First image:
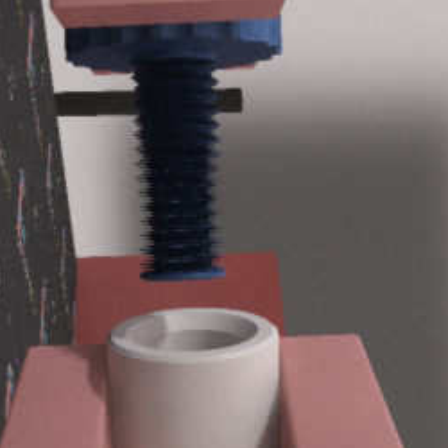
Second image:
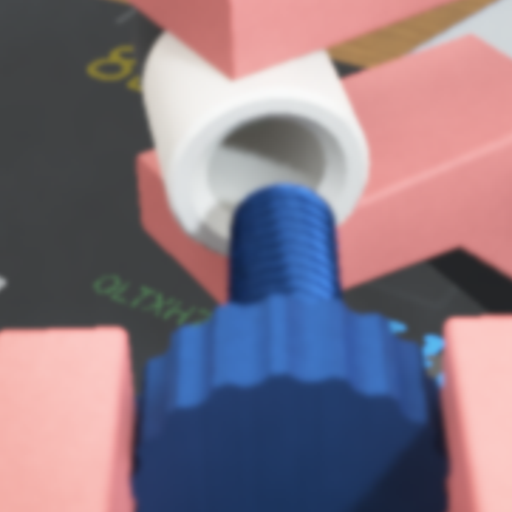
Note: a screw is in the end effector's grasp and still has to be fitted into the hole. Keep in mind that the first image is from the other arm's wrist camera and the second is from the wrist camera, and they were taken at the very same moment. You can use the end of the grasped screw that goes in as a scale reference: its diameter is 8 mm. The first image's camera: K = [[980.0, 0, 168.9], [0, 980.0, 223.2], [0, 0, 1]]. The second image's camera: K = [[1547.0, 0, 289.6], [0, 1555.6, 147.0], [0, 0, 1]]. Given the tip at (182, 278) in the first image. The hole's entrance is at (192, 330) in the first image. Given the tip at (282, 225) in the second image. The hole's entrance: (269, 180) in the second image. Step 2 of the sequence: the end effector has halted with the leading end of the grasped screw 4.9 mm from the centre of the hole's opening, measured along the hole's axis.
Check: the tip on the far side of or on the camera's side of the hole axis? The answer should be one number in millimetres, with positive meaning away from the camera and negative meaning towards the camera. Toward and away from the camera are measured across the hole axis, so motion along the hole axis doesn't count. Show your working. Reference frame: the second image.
The second image: tip at (282, 225), hole at (269, 180)
The first image: tip at (182, 278), hole at (192, 330)
Let g be the gap along the axis, d the offset away from the second image's camera, and s the offset to the right in the second image
s ≈ -0.2 mm
In the second image it looks 3.4 mm out along the axis: 0.59 g + 0.81 d = 3.4
In the first image it looks 4.6 mm out along the axis: 0.96 g - 0.07 d - 0.29 s = 4.6
Solving: g = 4.8 mm, d = 0.7 mm
So: +0.7

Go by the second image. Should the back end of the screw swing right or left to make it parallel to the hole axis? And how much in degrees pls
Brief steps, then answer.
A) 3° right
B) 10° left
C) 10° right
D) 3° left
Tip at (282, 225)
20 mm back along its center line: (288, 419)
If it were straight, that would be at (346, 413)
The difference has a component of 56.6 px left
At about 16.17 px/mm, that's 56.6 / 16.17 = 3.5 mm
Its back end leans asin(3.5 / 20) = 10° that way, so its tip points right
So: C
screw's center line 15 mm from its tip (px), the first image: (176, 109)
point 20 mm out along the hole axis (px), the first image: (183, 106)
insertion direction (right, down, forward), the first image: [0.04, 0.98, 0.19]
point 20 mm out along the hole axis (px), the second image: (328, 354)
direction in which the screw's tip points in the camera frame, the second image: [-0.02, -0.56, 0.83]
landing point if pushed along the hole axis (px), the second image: (270, 187)
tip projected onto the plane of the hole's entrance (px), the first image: (185, 330)
